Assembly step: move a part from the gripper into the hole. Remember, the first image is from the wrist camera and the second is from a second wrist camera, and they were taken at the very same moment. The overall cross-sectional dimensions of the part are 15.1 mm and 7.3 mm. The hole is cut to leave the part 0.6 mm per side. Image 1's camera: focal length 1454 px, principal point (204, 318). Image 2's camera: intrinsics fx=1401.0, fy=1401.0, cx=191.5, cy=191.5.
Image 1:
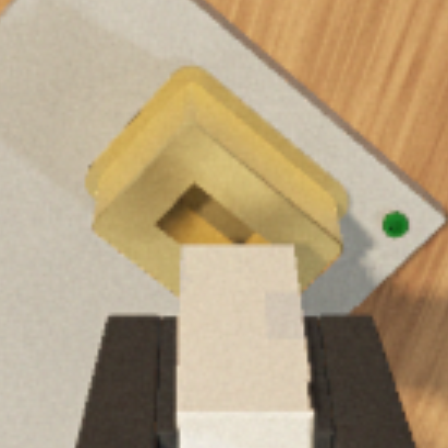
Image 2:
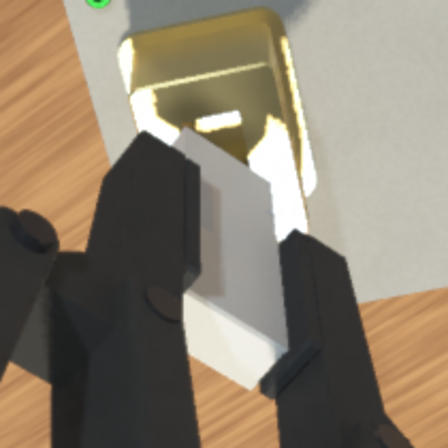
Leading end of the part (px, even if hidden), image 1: (237, 268)
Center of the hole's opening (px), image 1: (218, 238)
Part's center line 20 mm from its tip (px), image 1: (240, 342)
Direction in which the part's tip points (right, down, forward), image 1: [0.00, -0.49, 0.87]
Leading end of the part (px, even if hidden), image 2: (213, 171)
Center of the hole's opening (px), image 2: (221, 165)
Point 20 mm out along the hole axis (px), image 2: (224, 235)
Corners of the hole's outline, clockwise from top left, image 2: (181, 123), (238, 111), (260, 207), (205, 217)
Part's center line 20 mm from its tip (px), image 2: (215, 244)
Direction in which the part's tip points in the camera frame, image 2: [0.00, -0.49, 0.87]
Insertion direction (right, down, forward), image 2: [0.00, -0.49, 0.87]
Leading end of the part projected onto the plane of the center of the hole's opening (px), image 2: (212, 150)
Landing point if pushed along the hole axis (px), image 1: (236, 247)
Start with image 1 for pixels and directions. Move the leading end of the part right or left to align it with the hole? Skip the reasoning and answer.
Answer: Left
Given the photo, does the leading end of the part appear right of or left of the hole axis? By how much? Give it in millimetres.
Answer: 2 mm right
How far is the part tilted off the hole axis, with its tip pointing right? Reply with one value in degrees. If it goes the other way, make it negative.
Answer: 0
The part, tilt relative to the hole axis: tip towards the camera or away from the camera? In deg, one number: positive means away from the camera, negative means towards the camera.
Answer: 0
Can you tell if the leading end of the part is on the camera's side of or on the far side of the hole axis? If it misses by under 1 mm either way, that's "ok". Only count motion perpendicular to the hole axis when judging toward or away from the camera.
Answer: Far side
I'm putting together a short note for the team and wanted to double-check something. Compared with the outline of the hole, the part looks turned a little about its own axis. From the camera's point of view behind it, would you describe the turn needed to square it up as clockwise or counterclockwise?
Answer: Clockwise
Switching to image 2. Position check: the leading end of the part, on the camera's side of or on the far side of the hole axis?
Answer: Camera's side
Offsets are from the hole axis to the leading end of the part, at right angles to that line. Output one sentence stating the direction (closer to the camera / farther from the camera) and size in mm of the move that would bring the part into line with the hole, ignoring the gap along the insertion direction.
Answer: Move it 3 mm farther from the camera.
